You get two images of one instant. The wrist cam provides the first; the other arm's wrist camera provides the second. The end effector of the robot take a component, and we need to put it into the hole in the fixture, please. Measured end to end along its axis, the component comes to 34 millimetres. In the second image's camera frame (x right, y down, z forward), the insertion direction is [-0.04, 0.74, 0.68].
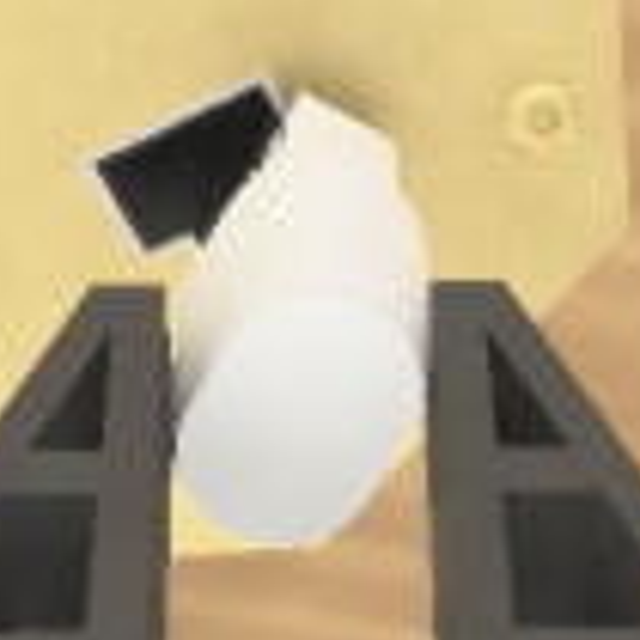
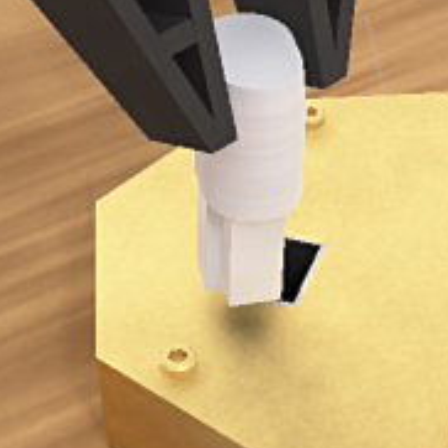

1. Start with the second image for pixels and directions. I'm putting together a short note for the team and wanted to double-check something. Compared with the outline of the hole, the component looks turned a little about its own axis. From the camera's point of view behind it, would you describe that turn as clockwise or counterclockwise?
Counterclockwise
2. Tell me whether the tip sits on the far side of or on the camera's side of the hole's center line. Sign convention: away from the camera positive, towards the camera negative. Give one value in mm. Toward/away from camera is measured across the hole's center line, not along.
-4.1
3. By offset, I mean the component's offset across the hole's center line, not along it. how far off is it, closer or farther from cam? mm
closer, 4.1 mm
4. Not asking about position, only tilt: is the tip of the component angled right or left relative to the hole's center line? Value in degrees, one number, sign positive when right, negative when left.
-3
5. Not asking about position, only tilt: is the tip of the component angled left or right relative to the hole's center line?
Left
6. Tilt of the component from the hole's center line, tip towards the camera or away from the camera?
Away
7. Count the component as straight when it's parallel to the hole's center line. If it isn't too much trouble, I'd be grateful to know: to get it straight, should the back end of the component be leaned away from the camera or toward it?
Away
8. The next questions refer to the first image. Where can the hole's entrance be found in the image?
[203, 168]
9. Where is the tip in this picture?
[301, 191]
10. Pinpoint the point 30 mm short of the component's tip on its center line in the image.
[299, 387]
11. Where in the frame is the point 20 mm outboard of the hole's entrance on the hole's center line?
[191, 310]
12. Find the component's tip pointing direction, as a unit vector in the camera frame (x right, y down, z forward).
[-0.01, -0.26, 0.96]
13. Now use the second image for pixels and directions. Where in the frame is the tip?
[243, 272]
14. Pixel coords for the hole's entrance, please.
[281, 268]
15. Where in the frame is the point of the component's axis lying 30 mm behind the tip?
[250, 80]
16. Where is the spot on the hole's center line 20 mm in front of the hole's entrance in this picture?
[278, 142]
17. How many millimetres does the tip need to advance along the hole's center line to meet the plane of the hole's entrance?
2.9 mm
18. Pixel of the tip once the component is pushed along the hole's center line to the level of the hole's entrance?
[244, 290]
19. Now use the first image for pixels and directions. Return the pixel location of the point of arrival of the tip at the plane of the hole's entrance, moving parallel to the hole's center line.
[301, 172]
